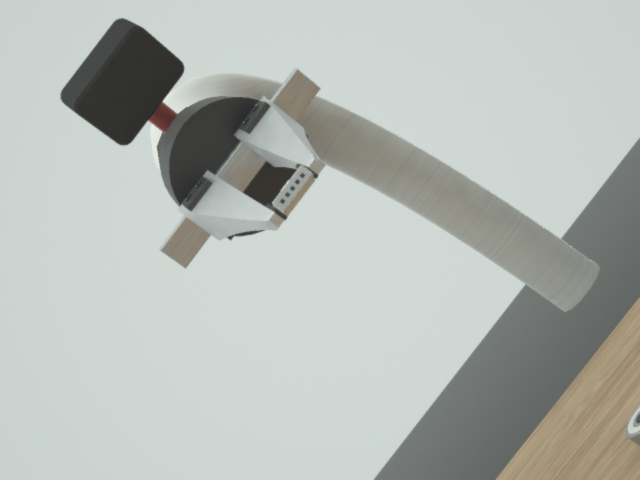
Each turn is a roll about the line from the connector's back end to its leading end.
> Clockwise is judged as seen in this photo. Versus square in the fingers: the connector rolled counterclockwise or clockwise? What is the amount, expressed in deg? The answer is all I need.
0.7 degrees clockwise

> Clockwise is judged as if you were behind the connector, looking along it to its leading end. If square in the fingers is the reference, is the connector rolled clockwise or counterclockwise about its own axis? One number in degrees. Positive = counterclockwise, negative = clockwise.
+0.7
